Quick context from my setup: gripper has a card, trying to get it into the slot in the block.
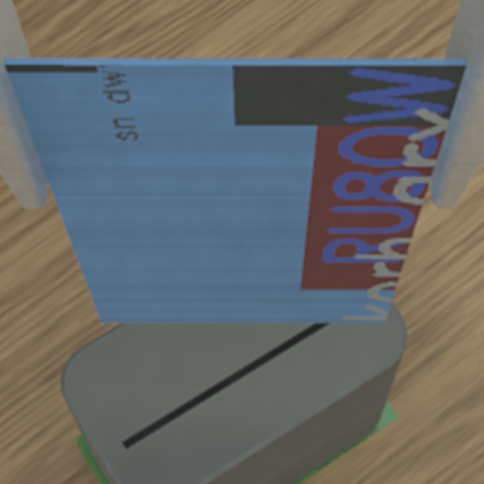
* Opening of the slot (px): (230, 380)
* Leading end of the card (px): (242, 320)
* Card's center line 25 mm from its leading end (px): (241, 268)
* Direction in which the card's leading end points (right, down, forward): [0.00, 0.33, 0.94]
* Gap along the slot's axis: 36.8 mm
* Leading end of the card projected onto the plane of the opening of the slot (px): (244, 384)
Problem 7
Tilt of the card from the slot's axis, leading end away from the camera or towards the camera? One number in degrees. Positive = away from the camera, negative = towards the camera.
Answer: 2
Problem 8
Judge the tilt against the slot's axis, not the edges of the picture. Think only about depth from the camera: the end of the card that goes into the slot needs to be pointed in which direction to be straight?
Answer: Toward the camera
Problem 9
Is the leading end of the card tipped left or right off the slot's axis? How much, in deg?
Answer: 0 degrees
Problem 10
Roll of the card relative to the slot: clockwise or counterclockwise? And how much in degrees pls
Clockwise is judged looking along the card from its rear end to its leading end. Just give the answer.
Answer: 33 degrees clockwise
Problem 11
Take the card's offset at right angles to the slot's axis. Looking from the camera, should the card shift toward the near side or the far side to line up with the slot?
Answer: Far side
